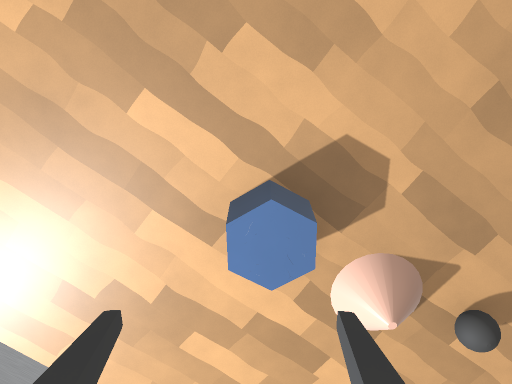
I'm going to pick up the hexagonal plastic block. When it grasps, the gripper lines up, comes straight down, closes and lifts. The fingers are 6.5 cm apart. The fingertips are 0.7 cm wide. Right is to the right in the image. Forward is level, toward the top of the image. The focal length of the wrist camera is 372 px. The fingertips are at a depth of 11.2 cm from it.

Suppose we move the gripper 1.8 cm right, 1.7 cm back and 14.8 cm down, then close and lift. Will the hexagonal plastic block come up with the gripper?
No

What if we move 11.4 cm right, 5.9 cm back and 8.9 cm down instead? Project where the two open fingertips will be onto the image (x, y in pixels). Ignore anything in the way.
(382, 300) and (494, 301)

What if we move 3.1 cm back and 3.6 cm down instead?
(160, 321) and (314, 322)

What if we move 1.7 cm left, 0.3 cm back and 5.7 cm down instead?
(129, 238) and (274, 239)

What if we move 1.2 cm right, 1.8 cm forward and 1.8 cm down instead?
(168, 236) and (365, 237)

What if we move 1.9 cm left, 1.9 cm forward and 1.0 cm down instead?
(65, 244) and (274, 245)
